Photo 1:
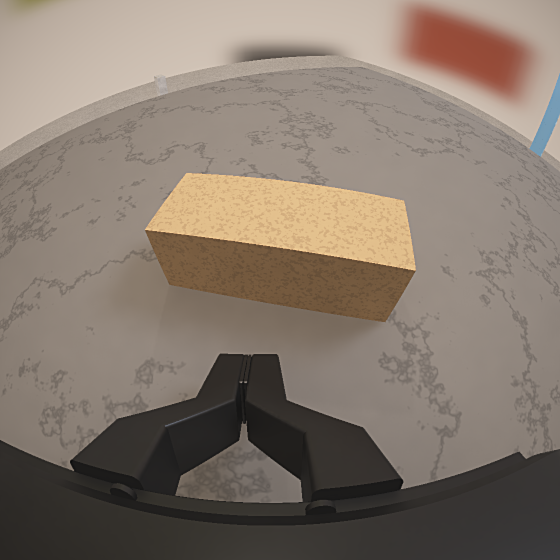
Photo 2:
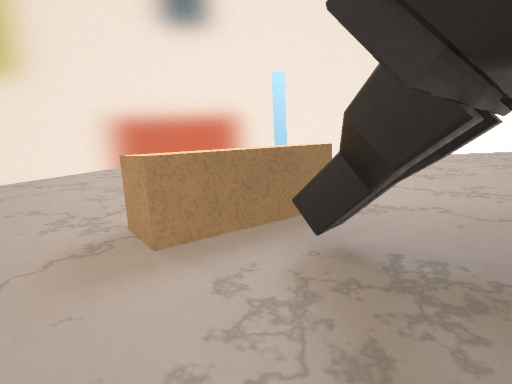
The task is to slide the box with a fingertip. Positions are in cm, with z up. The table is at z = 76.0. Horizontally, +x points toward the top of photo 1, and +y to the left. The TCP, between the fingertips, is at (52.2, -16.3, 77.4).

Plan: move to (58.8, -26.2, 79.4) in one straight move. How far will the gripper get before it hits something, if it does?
About 4.9 cm

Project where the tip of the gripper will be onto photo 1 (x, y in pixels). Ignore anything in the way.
(450, 223)

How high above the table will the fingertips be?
3.4 cm

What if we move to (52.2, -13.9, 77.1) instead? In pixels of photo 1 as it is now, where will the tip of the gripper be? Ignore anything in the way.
(190, 373)
